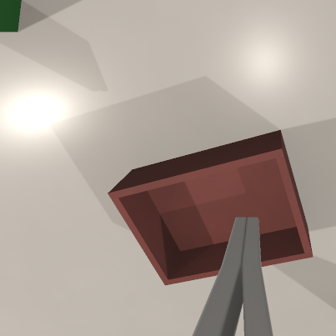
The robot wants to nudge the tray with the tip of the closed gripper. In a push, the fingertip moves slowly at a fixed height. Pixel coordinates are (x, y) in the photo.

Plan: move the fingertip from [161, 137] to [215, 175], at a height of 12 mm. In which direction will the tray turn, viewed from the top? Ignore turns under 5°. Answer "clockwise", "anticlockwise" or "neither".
clockwise
